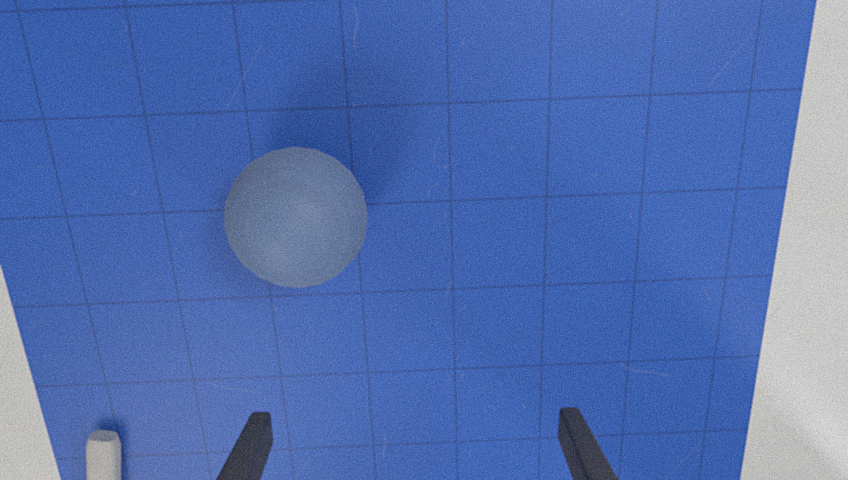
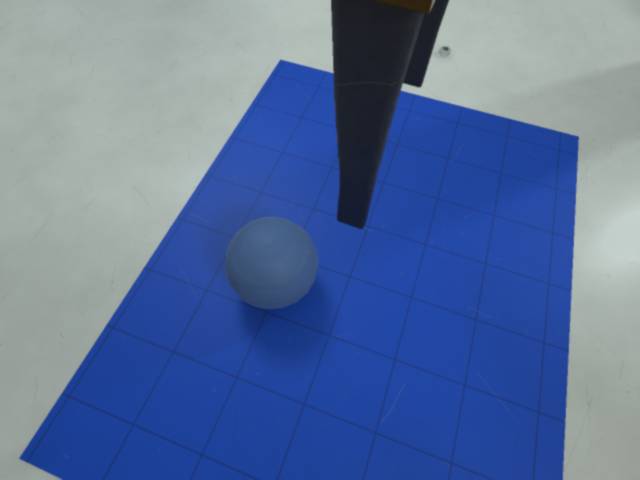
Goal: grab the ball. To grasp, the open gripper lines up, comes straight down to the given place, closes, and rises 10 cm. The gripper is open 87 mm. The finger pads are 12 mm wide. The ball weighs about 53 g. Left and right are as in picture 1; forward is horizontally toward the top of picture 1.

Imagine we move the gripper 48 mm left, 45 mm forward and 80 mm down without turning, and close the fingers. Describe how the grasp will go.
It's held firmly, and lifts cleanly.

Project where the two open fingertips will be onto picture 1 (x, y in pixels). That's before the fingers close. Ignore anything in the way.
[186, 213] and [402, 211]
